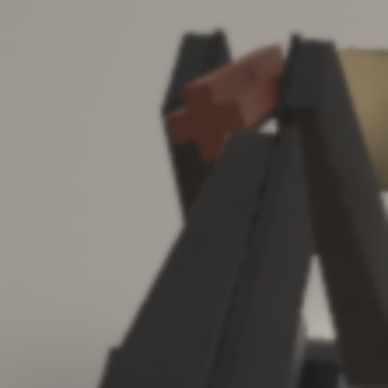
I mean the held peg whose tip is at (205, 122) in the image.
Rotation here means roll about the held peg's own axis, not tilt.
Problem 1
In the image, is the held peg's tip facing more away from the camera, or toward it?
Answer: Toward

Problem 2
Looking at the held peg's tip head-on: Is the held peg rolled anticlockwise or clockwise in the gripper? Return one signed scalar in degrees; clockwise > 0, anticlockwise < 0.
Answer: -16
